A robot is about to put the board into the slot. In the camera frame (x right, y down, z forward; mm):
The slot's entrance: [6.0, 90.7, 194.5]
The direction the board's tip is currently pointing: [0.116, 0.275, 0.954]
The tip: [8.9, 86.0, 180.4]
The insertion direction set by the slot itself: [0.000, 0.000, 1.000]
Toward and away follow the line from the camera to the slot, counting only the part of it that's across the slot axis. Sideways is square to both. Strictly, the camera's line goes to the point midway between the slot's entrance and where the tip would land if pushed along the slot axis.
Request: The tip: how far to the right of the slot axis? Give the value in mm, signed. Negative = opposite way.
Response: 3
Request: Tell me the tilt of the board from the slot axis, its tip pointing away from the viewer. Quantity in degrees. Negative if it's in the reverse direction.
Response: 17
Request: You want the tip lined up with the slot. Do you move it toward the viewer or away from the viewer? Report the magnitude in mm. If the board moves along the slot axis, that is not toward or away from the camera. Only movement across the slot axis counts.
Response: 4 mm away
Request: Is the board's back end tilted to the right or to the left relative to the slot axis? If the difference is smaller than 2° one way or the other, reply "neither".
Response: left
